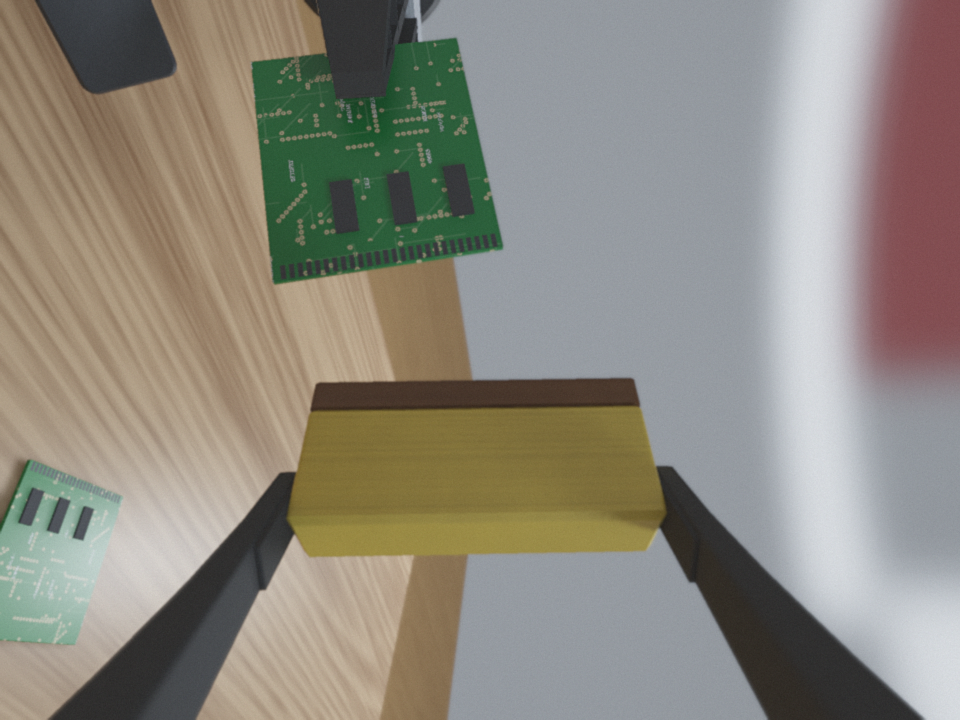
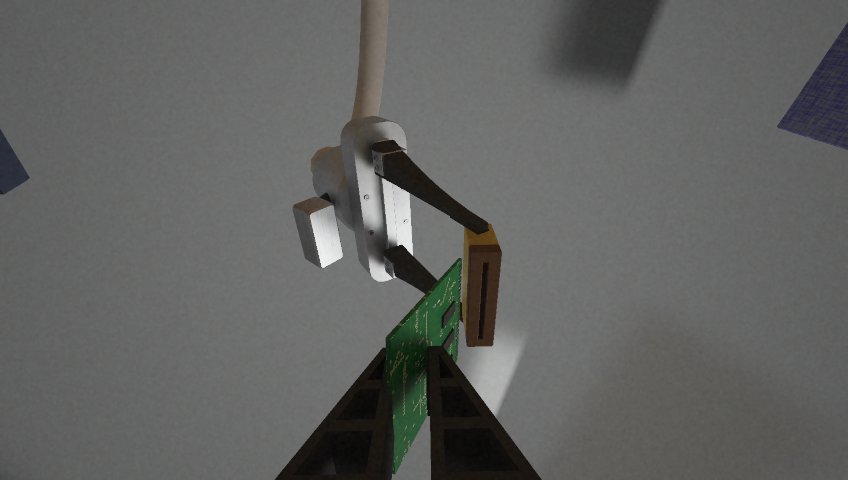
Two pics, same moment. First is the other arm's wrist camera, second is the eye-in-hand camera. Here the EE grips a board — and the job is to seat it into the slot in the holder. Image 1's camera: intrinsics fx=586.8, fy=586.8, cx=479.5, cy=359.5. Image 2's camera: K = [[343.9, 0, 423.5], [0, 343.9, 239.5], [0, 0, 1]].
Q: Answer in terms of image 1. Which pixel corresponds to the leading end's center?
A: (390,266)
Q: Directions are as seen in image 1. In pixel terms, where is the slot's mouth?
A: (475,401)
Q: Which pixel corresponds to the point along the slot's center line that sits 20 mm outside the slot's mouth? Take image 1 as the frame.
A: (474,337)
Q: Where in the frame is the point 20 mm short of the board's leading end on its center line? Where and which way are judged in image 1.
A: (378,193)
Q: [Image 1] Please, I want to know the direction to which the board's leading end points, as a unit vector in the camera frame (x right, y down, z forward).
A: [0.19, 0.94, -0.28]
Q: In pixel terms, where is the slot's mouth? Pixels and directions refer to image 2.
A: (482,303)
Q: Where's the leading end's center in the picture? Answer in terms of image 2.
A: (458,311)
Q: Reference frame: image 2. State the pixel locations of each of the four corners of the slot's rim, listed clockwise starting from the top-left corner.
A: (483,262), (488,262), (482,339), (478,339)
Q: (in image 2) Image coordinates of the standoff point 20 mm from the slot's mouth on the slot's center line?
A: (488,329)
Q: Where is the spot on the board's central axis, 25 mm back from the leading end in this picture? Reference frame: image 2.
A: (438,341)
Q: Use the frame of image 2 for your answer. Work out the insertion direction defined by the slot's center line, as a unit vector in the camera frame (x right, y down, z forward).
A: [0.00, -0.50, 0.86]
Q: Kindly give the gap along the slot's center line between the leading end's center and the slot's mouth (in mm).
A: 28
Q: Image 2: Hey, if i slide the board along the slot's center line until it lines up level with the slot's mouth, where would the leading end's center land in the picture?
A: (453,276)
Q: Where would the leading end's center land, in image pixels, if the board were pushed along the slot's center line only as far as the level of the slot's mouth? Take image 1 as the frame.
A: (379,353)
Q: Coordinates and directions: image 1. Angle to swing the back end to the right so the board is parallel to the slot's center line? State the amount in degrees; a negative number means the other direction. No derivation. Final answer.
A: 12.2
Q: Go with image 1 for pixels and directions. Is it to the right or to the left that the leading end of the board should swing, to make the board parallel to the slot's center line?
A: Left
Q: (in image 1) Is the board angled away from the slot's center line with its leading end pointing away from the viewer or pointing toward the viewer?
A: Away
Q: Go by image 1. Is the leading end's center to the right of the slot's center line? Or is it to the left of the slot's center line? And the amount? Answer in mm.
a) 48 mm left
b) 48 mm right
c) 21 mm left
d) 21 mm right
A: c
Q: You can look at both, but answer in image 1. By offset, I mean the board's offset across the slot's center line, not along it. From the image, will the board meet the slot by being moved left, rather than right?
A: No
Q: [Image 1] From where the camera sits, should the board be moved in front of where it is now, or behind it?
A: behind
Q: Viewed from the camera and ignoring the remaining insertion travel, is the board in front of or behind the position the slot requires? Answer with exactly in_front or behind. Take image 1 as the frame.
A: in_front
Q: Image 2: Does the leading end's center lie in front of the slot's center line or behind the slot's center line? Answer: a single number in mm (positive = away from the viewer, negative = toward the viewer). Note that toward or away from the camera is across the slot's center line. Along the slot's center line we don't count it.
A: -22
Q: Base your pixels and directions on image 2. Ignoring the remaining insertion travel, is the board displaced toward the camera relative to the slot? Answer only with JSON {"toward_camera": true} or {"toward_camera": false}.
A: {"toward_camera": true}
